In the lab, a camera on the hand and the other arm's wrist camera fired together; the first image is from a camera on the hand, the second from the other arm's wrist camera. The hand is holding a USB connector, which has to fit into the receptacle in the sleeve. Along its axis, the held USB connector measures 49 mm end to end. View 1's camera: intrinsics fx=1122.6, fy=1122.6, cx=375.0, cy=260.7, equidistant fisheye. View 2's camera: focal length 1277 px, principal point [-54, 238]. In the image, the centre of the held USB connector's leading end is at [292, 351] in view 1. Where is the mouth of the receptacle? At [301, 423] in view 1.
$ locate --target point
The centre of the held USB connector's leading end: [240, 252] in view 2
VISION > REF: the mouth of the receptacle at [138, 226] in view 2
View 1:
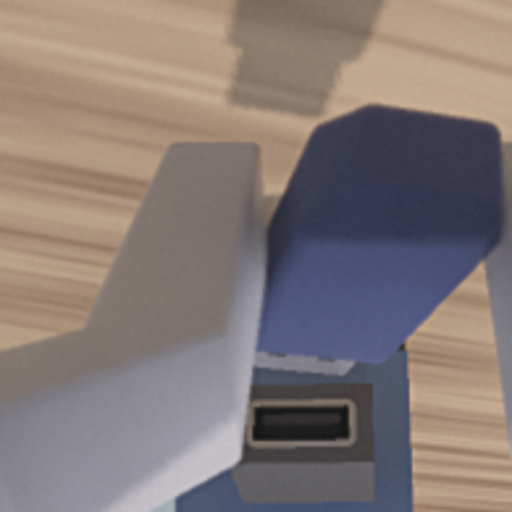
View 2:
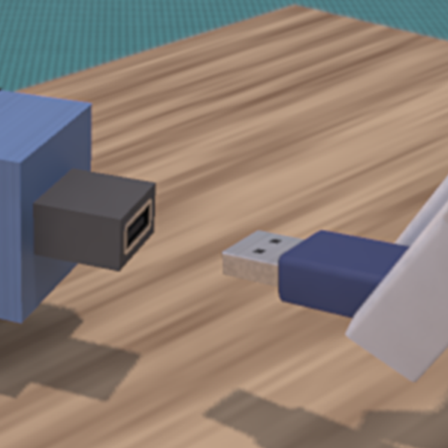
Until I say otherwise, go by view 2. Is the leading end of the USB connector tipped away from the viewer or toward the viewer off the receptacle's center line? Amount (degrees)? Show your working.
If it were straight, the USB connector would be seen about 76° from end-on
It's seen about 60° from end-on
Its back end leans 76 - 60 = 16° toward the viewer, so its leading end points away from the viewer
So: away, 16°

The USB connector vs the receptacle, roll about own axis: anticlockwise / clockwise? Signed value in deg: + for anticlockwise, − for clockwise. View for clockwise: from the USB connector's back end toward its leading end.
-1

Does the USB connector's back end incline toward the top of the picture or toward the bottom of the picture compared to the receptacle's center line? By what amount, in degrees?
down, 1°

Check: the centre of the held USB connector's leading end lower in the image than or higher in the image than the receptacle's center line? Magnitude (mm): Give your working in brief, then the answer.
Leading end at [240, 252], receptacle at [138, 226]
Gap along the axis ≈ 19.7 mm
Pushed straight in, it lands at [137, 232]
Its miss has a component of 6.3 px toward the bottom of the picture
Scale that way ≈ 5.34 px/mm
Offset = 6.3 / 5.34 = 1.2 mm
So: lower, 1.2 mm

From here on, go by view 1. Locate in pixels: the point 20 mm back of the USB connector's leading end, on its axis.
[335, 290]

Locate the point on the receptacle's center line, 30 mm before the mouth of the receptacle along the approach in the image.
[283, 321]

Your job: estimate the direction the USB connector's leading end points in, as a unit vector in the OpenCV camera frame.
[-0.27, 0.36, 0.89]

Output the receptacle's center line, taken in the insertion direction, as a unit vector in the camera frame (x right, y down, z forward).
[0.00, 0.48, 0.88]

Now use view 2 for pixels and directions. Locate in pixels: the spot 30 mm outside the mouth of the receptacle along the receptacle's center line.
[298, 256]

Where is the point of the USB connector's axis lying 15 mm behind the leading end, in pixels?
[315, 268]

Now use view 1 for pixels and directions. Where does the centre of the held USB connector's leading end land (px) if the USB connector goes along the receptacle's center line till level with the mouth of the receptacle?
[303, 414]
